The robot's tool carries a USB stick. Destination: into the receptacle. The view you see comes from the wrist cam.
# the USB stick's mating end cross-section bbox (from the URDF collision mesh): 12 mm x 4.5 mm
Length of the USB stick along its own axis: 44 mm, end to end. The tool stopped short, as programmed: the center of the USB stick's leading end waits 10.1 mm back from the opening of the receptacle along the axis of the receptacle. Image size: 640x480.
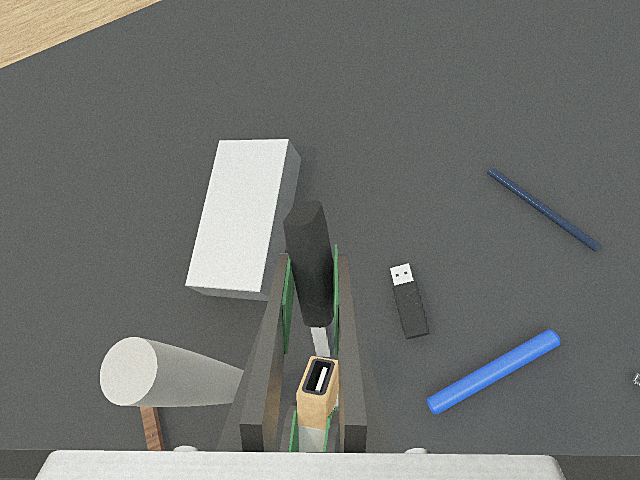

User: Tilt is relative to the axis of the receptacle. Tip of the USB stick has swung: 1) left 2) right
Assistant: 2
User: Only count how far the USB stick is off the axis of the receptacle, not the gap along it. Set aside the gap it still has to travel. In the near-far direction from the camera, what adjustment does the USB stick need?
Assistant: Move it nearer the camera.
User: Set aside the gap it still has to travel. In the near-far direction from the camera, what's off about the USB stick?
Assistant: It's too far from the camera.
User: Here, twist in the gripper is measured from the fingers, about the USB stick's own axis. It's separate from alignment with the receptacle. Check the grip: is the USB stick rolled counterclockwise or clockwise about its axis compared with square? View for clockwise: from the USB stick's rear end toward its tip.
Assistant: clockwise
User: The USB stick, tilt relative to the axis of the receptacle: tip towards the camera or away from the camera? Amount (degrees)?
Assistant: 0°
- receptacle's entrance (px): (318,376)
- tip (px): (328,343)
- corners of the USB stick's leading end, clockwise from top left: (326,329), (340,330), (331,357), (316,356)
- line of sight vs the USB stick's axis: 49°
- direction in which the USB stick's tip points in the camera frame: [0.16, 0.86, 0.48]
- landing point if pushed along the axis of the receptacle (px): (328,368)
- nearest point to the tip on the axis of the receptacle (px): (318,350)
